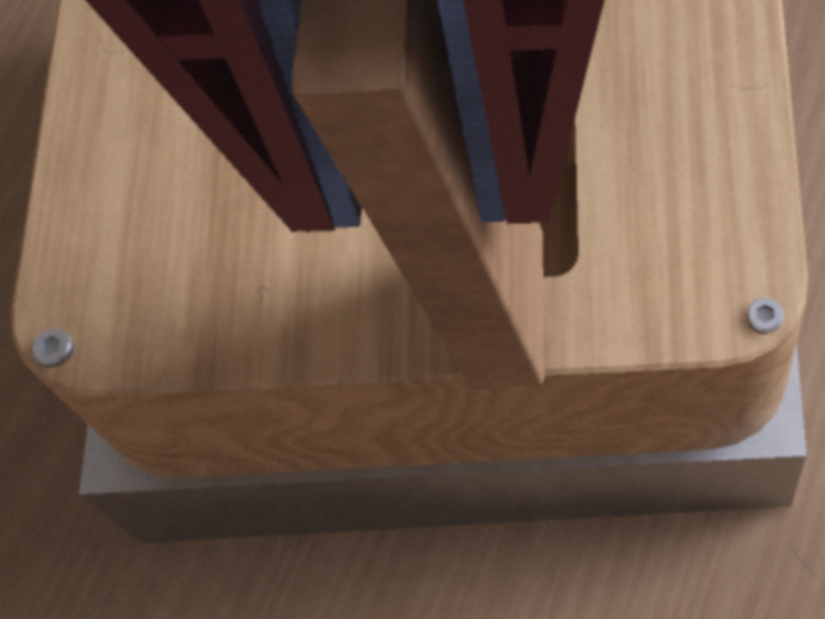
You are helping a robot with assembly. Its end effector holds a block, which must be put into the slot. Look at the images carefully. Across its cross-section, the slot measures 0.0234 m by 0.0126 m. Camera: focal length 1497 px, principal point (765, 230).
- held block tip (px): (506, 307)
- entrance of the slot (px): (523, 187)
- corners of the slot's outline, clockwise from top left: (470, 103), (575, 100), (579, 276), (468, 280)
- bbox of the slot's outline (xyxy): [468, 100, 579, 280]
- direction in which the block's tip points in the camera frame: [0.03, 0.44, 0.90]
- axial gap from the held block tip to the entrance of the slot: 3.7 mm
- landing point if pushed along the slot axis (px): (509, 320)
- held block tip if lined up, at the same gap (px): (521, 172)
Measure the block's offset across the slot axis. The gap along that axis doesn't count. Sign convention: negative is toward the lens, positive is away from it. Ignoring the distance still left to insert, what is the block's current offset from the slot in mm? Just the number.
-16.3
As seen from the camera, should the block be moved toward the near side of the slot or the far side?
far
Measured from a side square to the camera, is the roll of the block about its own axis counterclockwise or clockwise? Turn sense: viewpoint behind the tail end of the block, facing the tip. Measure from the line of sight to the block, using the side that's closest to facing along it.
clockwise
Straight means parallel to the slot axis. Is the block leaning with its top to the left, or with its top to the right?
Top to the left
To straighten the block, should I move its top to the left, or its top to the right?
Top to the right
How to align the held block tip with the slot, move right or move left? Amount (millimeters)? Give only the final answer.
4.5 mm right
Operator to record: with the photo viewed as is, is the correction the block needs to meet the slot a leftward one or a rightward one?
Rightward
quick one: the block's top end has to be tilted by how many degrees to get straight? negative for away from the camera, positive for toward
+1.7°
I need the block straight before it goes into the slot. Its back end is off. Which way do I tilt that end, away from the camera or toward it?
Toward the camera.
